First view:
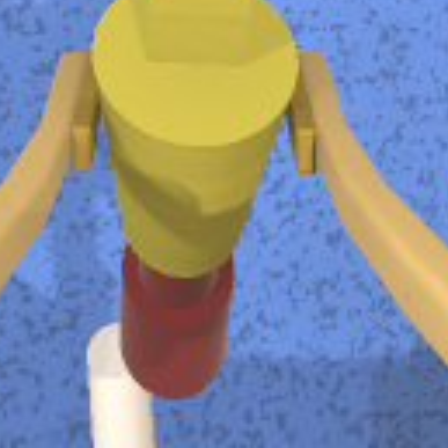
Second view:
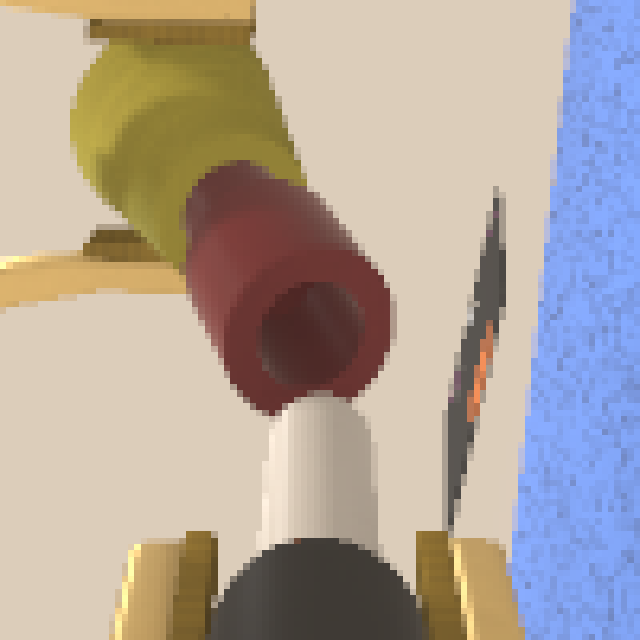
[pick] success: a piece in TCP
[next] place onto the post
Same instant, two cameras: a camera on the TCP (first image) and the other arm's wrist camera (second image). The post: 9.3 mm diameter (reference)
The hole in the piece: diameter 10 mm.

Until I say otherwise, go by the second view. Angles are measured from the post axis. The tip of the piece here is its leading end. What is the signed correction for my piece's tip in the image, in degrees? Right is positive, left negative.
-18°
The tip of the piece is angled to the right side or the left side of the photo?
It is angled to the right side.
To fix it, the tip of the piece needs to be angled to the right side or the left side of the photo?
It needs to be angled to the left side.
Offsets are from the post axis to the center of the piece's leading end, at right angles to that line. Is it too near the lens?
Yes
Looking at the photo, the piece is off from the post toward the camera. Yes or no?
Yes
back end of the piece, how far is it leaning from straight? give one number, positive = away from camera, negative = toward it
-6°
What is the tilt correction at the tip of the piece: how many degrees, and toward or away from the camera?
6° toward the camera
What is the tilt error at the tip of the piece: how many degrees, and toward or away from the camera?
6° away from the camera
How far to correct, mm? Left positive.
-1.1 mm
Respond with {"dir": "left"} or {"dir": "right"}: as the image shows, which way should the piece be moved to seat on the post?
{"dir": "right"}
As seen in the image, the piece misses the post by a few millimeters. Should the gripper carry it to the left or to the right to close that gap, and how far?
To the right, 1.1 mm
